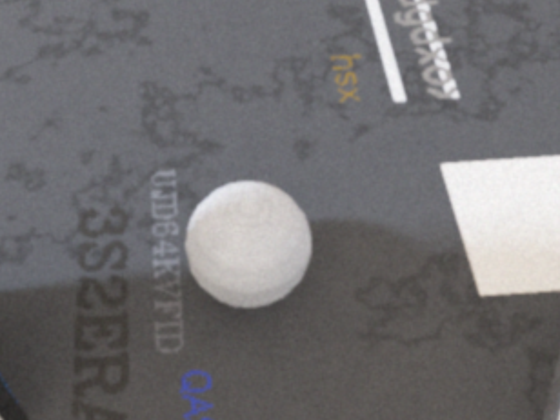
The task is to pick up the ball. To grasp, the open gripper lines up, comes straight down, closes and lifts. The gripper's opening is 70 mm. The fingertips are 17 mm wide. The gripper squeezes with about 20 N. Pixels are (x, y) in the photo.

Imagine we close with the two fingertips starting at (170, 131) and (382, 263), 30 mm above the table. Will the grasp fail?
Yes.
